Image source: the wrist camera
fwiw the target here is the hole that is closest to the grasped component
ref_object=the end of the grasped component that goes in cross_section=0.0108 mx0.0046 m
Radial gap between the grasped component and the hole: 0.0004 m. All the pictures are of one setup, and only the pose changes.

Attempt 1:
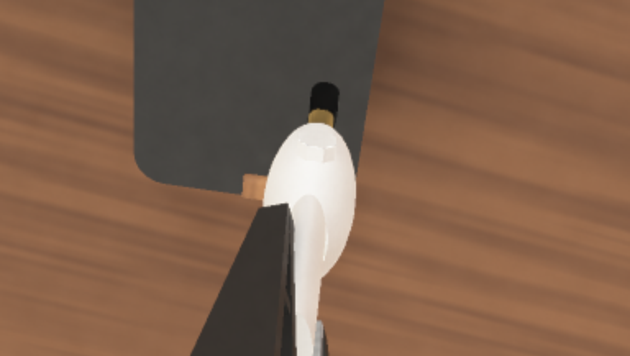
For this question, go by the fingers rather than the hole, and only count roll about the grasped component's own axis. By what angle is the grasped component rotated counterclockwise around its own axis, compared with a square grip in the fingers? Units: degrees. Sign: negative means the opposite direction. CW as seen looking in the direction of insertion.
-20

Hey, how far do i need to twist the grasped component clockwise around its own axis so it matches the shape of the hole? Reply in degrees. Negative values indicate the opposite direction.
0

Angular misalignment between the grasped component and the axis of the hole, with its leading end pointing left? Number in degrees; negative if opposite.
0
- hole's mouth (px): [323, 111]

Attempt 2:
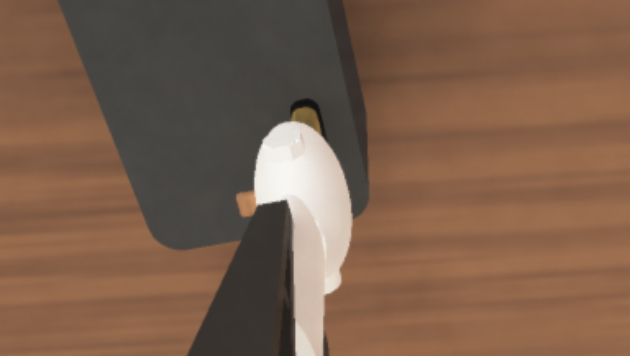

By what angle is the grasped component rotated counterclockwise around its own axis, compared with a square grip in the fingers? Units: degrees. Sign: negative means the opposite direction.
0

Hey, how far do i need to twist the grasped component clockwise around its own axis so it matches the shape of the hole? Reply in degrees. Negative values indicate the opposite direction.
0

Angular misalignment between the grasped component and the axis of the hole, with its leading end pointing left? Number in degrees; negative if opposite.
0
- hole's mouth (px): [309, 128]

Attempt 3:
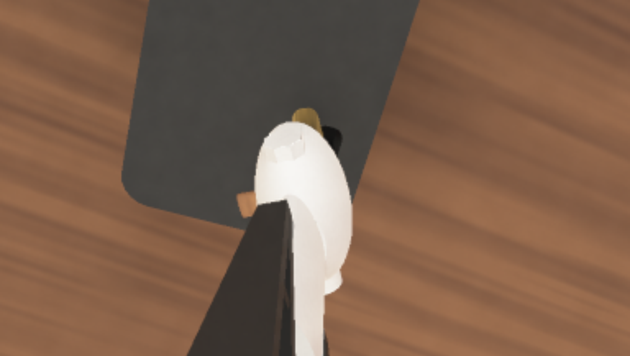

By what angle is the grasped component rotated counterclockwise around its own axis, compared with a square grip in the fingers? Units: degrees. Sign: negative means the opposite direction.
0

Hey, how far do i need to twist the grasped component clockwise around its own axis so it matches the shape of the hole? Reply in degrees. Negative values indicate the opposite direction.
28

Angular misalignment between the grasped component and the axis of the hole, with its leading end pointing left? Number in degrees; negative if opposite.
0
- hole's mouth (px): [323, 154]
